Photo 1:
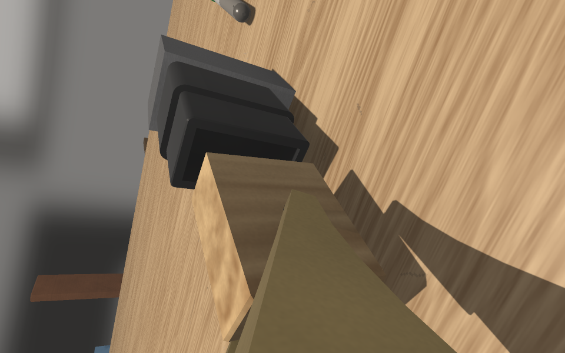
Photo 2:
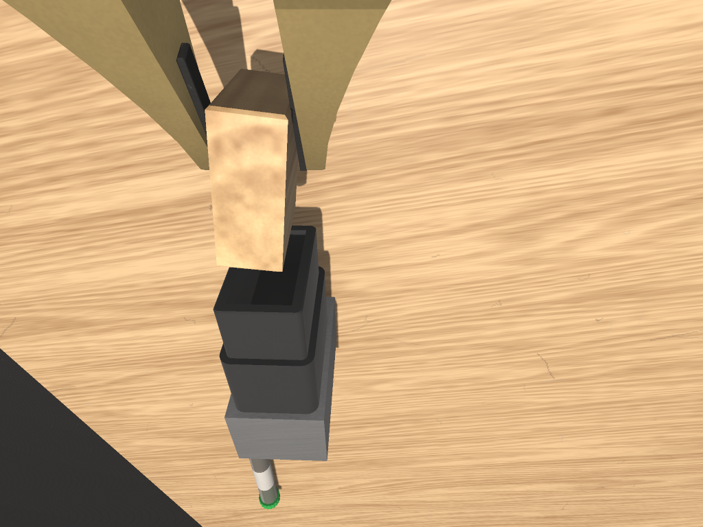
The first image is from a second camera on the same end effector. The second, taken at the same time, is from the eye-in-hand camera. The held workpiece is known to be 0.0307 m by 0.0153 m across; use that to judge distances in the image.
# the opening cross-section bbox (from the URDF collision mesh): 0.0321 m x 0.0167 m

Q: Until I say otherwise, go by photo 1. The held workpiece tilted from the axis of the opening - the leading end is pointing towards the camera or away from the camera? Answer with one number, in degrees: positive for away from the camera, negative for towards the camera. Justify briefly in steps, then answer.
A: If it were straight, the held workpiece would be seen about 39° from end-on
It's seen about 47° from end-on
Its rear end leans 47 - 39 = 8° away from the camera, so its leading end points towards the camera
=> -8
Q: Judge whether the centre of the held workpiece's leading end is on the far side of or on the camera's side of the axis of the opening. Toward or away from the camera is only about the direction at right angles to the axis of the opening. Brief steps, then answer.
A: Photo 1: leading end at [254, 178], opening at [243, 164]
Photo 2: leading end at [260, 235], opening at [270, 263]
Let g be the gap along the axis, d the offset away from photo 1's camera, and s the offset to the right in photo 1
s ≈ 0.9 mm
In photo 1 it looks 4.8 mm out along the axis: 0.58 g + 0.81 d - 0.01 s = 4.8
In photo 2 it looks -1.3 mm across the axis (right is positive): 0.91 d - 0.41 s = -1.3
Solving: g = 9.7 mm, d = -1.0 mm
=> Camera's side
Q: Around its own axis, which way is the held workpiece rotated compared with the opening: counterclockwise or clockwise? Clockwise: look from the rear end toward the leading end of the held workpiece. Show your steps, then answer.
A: Across its leading end, its midline runs from [200, 175] to [299, 181]
Matched to the opening, that would run from [201, 173] to [298, 182]
So it's rolled about 2° counterclockwise
=> Counterclockwise
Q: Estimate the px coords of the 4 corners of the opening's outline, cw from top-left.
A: [196, 127], [300, 149], [280, 192], [182, 180]
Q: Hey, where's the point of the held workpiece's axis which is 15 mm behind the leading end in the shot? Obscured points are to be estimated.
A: [272, 220]
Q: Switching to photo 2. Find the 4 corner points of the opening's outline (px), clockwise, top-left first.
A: [252, 229], [306, 230], [291, 305], [225, 303]
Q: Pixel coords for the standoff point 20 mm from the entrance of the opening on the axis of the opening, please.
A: [260, 202]
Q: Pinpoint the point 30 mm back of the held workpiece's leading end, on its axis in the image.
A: [260, 124]
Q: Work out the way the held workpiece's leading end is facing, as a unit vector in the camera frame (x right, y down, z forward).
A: [-0.13, 0.80, 0.59]
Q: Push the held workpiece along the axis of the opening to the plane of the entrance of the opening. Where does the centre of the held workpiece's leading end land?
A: [265, 263]
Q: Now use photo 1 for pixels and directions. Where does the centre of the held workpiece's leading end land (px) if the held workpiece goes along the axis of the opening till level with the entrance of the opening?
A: [245, 160]
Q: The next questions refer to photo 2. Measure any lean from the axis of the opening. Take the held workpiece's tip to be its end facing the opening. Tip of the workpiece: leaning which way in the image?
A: Left
